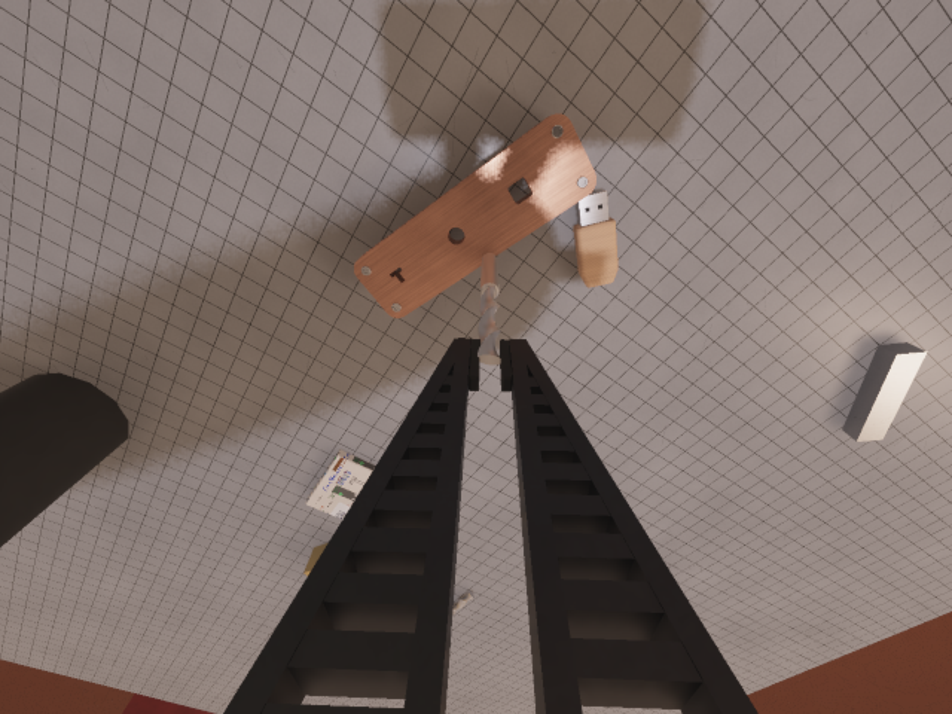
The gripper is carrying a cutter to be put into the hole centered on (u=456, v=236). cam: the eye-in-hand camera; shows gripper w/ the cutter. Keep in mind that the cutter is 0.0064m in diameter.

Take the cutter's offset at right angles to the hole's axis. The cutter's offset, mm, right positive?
13.5 mm
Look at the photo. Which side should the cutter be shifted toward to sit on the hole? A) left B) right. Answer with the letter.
A
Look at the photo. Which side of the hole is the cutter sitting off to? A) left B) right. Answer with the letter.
B
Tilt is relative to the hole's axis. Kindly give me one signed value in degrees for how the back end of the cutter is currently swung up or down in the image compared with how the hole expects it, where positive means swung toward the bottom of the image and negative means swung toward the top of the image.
+3°
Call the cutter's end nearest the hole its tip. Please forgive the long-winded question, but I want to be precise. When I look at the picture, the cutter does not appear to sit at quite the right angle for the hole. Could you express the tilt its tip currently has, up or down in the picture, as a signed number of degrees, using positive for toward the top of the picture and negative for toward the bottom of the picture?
+3°
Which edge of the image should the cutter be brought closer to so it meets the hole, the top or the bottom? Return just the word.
top
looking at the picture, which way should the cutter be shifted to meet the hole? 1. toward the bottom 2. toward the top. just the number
2
